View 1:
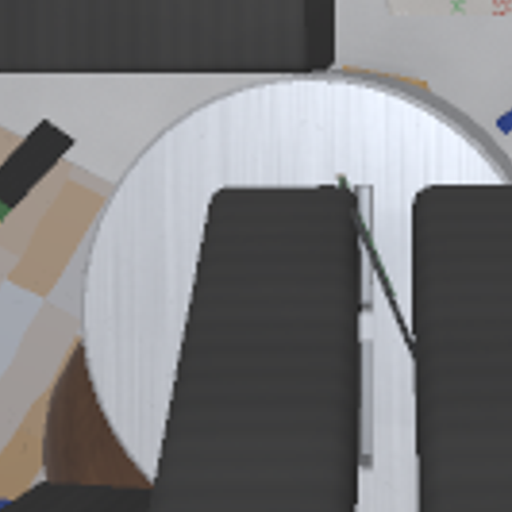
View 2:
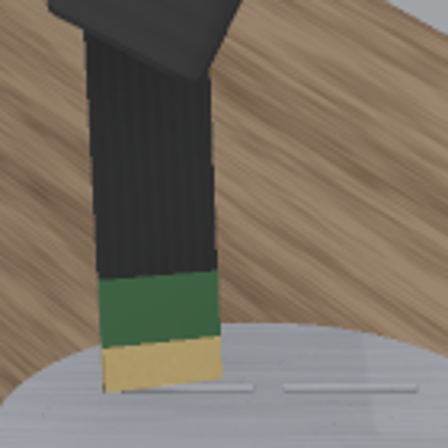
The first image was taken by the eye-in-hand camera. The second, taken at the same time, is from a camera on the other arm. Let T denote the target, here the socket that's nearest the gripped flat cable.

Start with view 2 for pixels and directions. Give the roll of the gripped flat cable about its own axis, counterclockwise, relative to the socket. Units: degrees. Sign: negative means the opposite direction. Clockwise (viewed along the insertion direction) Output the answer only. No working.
23
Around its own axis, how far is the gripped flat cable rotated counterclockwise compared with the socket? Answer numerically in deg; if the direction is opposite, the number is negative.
23
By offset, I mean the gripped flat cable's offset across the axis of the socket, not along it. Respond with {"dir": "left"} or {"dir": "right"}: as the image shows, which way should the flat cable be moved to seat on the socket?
{"dir": "right"}
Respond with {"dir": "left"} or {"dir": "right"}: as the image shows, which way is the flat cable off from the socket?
{"dir": "left"}
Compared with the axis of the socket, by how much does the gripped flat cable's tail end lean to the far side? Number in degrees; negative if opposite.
11
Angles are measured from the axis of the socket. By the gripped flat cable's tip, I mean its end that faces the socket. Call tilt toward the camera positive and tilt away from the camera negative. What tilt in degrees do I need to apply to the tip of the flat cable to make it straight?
-11°
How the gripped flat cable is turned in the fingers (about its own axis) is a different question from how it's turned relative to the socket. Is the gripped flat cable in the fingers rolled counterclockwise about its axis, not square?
yes
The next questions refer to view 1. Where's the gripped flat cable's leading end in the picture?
(362, 227)
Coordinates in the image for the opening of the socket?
(362, 249)
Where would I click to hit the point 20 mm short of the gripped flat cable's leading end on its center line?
(373, 254)
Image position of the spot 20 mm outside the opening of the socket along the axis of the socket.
(328, 287)
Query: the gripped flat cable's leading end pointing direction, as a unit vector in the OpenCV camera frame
[-0.08, 0.06, 1.00]
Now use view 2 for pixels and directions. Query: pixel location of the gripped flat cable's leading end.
(163, 385)
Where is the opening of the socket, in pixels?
(186, 389)
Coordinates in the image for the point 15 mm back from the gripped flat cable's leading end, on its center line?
(155, 219)
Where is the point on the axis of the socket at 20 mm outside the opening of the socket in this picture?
(181, 172)
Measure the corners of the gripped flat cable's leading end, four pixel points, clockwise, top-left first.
(102, 391), (219, 377), (222, 379), (105, 393)
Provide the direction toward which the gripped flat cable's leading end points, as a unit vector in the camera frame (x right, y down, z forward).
[0.03, 0.98, 0.17]
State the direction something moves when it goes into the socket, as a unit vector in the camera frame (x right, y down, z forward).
[0.00, 0.94, 0.35]
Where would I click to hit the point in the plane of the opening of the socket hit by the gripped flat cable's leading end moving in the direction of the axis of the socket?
(163, 389)
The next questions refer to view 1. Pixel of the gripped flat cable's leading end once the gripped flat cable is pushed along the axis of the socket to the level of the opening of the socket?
(362, 227)
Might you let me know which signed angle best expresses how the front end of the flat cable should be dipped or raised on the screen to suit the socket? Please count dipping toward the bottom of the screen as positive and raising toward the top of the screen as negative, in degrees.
-2°
